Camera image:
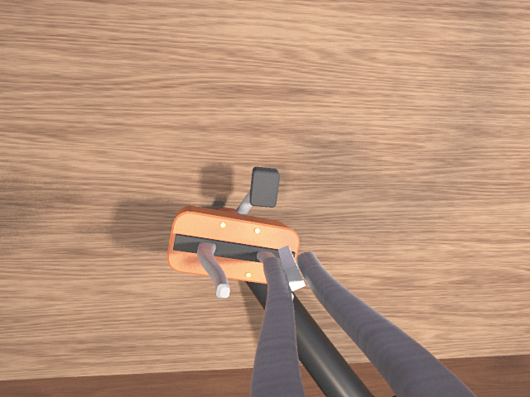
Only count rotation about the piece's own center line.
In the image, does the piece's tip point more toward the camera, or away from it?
Away

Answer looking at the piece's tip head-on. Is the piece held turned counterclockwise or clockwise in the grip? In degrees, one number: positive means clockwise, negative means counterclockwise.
+18
